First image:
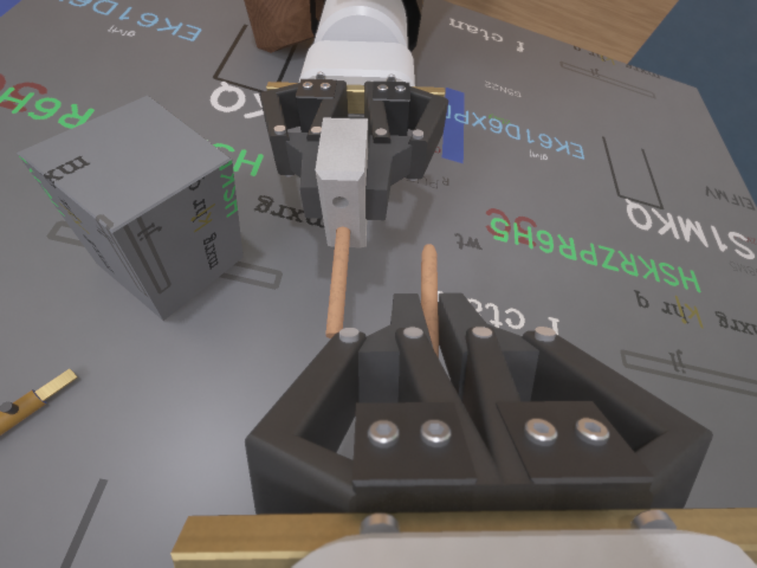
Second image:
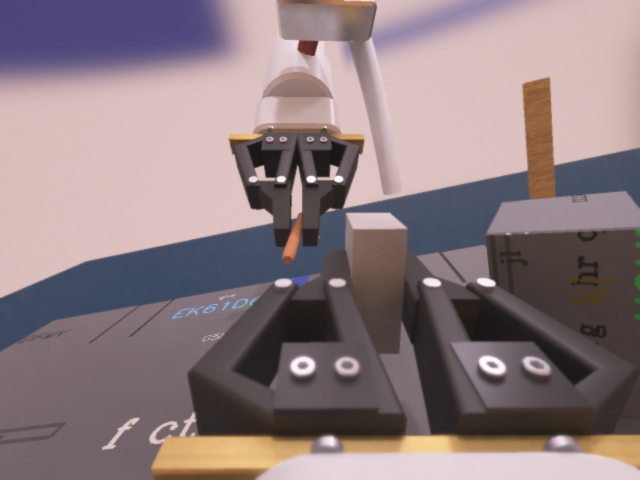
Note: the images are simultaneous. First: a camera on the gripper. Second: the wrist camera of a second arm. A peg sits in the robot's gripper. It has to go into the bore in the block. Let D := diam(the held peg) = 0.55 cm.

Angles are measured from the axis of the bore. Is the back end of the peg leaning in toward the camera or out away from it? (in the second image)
toward

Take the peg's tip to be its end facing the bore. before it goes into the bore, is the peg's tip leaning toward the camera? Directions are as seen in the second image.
no

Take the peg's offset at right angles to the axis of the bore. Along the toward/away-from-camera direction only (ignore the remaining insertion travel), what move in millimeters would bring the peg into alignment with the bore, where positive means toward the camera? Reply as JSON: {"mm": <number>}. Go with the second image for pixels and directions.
{"mm": 8.0}

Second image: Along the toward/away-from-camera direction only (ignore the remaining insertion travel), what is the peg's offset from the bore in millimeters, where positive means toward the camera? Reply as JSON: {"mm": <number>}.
{"mm": -8.0}

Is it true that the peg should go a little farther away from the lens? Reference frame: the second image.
No

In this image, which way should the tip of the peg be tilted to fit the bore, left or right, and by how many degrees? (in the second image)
Right, 3 degrees

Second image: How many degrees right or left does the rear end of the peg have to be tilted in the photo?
3° left.

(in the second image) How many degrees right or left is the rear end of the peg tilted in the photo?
3° right.

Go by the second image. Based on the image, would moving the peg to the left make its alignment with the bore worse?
Yes
